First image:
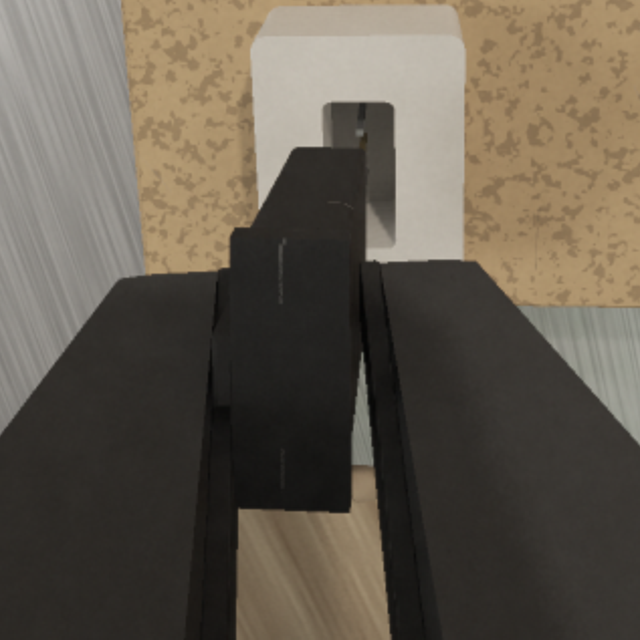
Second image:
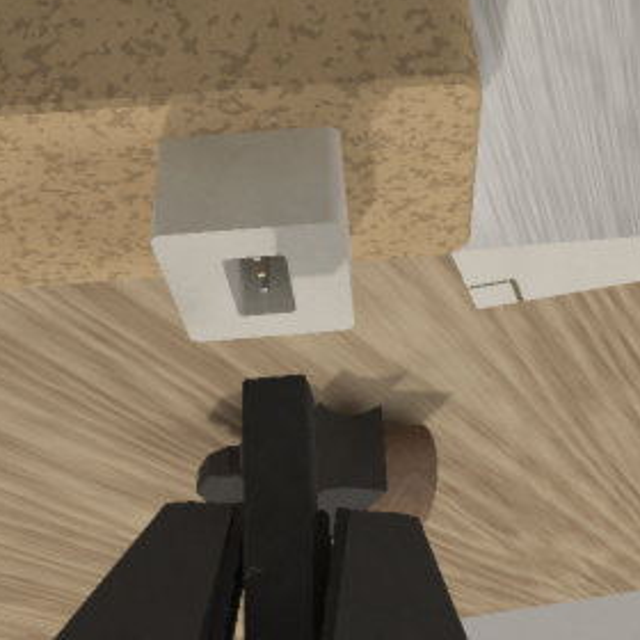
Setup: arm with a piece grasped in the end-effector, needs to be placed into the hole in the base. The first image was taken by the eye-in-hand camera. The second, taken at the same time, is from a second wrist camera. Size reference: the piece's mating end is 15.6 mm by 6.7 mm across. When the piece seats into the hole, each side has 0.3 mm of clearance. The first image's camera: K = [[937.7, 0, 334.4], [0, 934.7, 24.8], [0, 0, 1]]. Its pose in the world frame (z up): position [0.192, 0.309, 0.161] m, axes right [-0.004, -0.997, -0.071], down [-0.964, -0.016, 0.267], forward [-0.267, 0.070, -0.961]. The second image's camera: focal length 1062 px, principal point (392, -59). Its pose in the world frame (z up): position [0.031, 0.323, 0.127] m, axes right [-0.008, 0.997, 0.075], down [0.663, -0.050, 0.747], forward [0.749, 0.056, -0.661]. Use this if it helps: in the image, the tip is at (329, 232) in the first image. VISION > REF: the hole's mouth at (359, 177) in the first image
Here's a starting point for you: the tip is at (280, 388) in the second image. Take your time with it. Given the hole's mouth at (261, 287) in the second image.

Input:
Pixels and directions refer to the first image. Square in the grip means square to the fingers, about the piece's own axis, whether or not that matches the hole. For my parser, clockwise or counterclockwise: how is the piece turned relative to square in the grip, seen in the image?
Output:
clockwise

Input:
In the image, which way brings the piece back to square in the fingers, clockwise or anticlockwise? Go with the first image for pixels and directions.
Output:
anticlockwise

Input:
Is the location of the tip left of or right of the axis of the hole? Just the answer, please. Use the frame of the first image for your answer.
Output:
left

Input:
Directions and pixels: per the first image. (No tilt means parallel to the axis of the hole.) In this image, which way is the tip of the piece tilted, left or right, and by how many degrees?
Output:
Right, 2 degrees

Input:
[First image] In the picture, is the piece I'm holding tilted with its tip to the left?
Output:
No

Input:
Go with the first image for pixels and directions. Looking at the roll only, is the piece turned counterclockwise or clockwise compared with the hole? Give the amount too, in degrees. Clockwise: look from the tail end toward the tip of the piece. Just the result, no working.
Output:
clockwise, 1°

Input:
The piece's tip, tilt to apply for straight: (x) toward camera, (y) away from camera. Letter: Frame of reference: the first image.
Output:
x

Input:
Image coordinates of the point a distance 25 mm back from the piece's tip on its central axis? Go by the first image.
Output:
(295, 357)

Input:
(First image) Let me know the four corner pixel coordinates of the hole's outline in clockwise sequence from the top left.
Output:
(321, 102), (394, 102), (396, 249), (326, 248)

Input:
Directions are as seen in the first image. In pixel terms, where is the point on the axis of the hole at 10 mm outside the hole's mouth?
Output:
(354, 223)

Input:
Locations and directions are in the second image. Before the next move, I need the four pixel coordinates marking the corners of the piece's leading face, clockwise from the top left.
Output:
(241, 378), (306, 373), (314, 396), (256, 401)

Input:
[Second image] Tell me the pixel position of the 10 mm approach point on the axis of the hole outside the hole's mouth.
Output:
(260, 373)

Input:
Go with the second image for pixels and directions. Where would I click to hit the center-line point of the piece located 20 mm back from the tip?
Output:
(285, 600)

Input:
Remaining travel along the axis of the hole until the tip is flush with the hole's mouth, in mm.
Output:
11.8 mm

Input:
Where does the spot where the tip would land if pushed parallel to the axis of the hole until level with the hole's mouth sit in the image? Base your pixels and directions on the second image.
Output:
(279, 285)

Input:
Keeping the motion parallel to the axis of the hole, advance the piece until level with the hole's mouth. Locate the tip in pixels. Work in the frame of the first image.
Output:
(338, 176)
